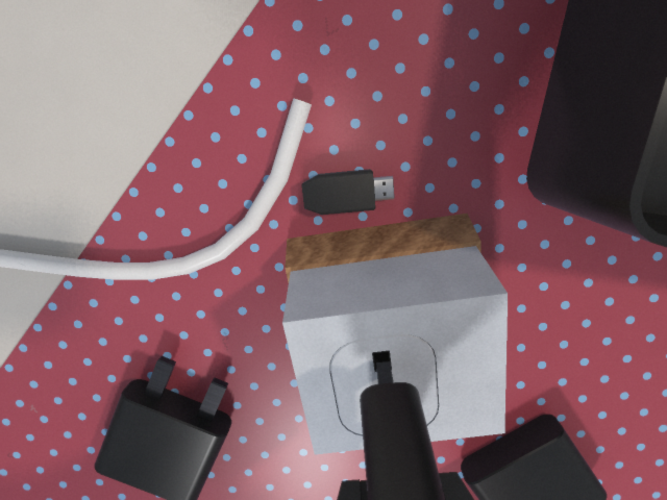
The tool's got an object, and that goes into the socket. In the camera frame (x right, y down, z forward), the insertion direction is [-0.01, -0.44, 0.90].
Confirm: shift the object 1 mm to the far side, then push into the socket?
No. That move goes the wrong way. Twist the object 2° counterclockwise, as seen from its back end. Shift the object 1 mm to the near side. Then push it straight in.

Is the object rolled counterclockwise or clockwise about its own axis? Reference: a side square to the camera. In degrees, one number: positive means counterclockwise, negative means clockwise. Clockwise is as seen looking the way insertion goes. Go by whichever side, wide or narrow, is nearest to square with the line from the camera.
-3

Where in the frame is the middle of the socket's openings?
(385, 388)

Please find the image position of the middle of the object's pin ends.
(385, 397)

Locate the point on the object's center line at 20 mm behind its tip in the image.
(393, 451)

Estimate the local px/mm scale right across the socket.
3.2

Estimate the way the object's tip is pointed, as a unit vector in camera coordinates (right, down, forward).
[-0.01, -0.44, 0.90]

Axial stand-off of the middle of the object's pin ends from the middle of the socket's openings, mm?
2 mm

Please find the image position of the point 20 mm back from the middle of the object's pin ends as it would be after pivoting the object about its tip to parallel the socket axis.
(393, 451)

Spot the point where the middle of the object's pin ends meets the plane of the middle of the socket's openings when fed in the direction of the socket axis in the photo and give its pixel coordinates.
(384, 391)
